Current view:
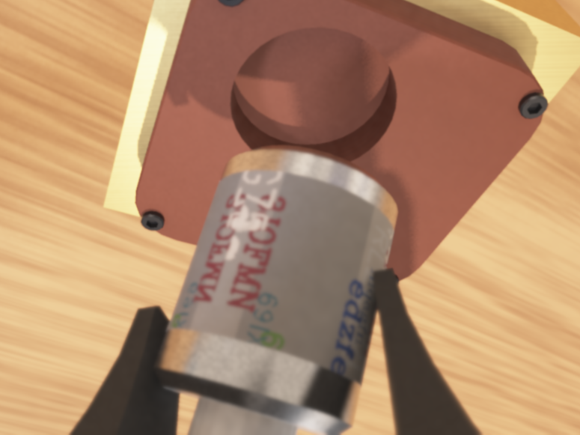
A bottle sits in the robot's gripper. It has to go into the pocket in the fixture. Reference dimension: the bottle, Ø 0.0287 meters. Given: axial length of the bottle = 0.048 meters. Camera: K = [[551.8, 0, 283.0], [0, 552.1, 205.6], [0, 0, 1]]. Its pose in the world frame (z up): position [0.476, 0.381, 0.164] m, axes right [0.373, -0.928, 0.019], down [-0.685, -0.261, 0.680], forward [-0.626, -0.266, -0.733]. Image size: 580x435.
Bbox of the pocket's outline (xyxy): [230, 27, 396, 170]
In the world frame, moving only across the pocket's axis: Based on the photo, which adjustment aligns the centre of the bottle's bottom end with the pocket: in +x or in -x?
+x
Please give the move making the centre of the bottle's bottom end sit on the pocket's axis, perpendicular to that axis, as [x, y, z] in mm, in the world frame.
[1.2, -1.2, 0.0]
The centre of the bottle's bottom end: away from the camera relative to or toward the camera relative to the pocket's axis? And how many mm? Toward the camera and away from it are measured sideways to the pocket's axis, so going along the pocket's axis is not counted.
0 mm
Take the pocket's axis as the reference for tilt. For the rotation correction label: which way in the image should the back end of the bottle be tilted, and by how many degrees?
Right, 19°
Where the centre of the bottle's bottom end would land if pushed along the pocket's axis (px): (305, 109)
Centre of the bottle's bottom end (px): (311, 186)
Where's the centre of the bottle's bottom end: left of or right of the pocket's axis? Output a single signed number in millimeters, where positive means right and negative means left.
-2
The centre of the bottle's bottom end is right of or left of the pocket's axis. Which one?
Left
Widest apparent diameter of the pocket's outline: 167 px
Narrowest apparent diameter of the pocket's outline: 142 px
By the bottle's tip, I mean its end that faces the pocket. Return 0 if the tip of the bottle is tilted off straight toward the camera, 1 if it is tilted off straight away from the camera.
0
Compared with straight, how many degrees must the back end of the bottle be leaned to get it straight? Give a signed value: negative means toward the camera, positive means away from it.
-23°
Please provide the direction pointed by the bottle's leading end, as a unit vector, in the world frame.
[0.47, -0.11, -0.87]
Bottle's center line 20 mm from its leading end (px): (278, 303)
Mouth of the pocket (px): (313, 106)
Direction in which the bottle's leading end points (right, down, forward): [0.27, -0.89, 0.37]
